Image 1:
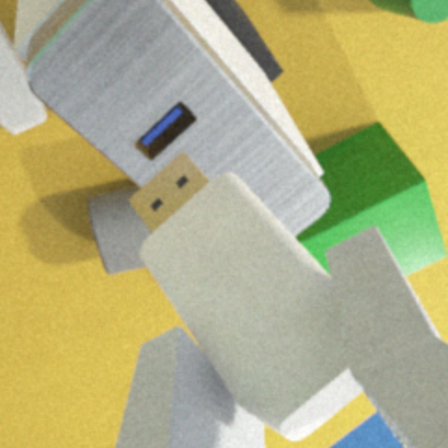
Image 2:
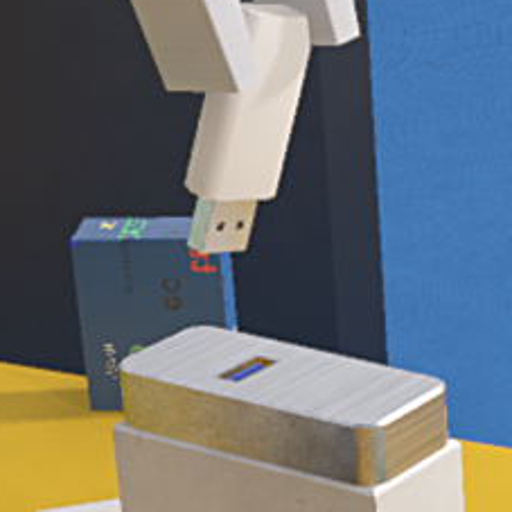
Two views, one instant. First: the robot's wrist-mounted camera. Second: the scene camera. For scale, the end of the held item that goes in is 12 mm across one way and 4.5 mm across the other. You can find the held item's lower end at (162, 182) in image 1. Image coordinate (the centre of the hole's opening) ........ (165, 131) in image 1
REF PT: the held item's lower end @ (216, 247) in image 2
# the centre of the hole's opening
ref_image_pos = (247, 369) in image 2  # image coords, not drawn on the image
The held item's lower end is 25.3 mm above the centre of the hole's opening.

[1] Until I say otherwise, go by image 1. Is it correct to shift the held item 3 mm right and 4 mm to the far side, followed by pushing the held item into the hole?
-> No. Tilt the held item's tail end 16 degrees left and 7 degrees to the near side, pivoting on its tip. Twist it 7 degrees counterclockwise, as seen from its tail end. Then make that move, and push it straight in.
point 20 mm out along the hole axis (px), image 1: (179, 184)
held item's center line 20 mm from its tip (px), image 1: (218, 253)
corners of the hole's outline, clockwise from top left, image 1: (132, 144), (180, 99), (198, 118), (151, 162)
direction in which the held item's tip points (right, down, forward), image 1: [-0.46, -0.66, 0.59]
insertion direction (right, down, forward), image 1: [-0.19, -0.68, 0.71]
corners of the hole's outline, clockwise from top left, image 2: (216, 377), (257, 356), (277, 361), (237, 382)
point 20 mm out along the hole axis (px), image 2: (239, 276)
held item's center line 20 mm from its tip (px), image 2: (238, 154)
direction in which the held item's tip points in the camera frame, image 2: [-0.30, 0.89, 0.35]
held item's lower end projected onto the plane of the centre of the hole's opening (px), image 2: (226, 365)
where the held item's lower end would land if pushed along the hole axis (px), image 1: (145, 115)
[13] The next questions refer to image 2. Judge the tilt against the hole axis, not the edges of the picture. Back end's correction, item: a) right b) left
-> b
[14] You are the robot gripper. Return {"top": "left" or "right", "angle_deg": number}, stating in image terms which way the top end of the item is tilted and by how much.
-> {"top": "right", "angle_deg": 17}
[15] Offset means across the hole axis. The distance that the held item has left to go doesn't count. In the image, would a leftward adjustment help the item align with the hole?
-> No
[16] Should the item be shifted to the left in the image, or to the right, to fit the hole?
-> It should be shifted to the right.
